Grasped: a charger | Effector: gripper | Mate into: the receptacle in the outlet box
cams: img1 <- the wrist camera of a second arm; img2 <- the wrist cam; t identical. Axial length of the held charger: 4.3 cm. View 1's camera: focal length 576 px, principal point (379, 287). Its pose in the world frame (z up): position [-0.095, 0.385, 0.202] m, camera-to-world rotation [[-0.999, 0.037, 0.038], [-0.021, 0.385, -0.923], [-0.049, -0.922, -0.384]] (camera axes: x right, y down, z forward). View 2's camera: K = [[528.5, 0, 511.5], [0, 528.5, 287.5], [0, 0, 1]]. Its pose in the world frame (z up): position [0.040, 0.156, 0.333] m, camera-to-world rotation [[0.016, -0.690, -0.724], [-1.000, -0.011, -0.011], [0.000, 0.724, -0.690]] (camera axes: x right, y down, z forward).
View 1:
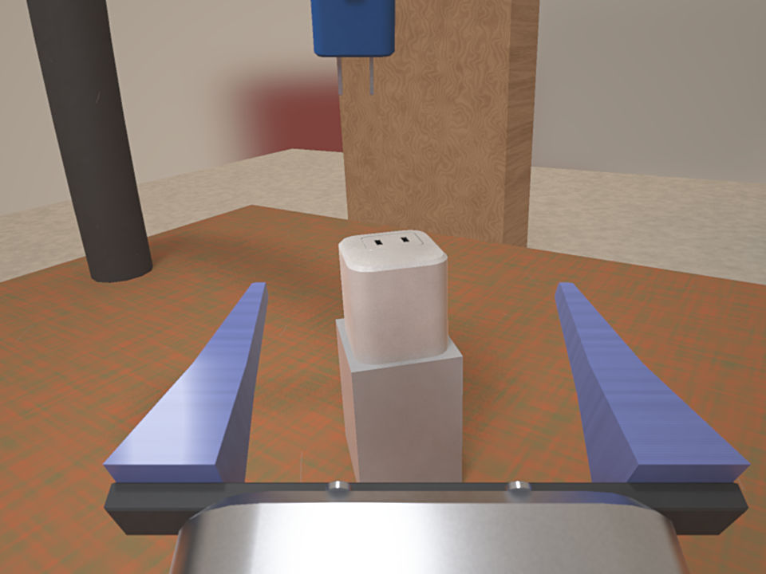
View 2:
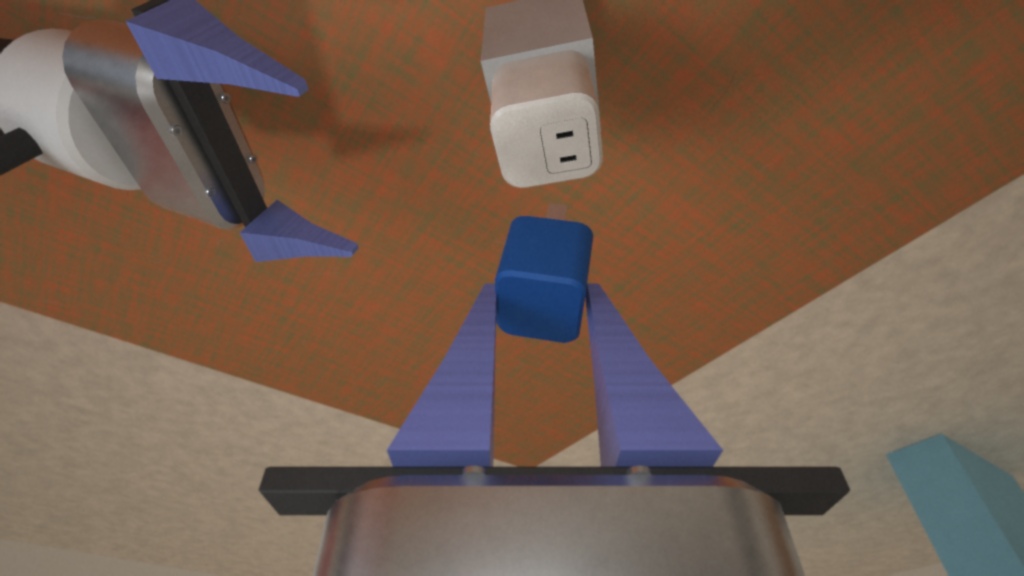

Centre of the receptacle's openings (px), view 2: (566, 147)
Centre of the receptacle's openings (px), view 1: (391, 240)
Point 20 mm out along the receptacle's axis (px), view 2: (569, 172)
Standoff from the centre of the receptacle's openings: 0.067 m
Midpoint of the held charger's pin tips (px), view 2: (557, 219)
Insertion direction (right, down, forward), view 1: [0.05, 0.92, 0.38]
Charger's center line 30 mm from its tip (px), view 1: (354, 13)

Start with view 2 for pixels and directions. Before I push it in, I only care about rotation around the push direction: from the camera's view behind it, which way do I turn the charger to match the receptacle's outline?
Counterclockwise

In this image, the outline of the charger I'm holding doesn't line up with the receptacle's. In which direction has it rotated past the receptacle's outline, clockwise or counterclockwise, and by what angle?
Clockwise, 12°.
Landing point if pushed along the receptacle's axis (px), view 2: (548, 123)
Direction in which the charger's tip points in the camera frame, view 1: [0.01, 0.83, 0.55]
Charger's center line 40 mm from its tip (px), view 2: (539, 304)
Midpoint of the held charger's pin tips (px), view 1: (356, 93)

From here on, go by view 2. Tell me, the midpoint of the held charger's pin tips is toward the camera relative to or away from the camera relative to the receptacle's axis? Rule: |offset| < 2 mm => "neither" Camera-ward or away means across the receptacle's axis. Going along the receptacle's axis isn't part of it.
Toward
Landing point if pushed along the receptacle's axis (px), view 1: (365, 248)
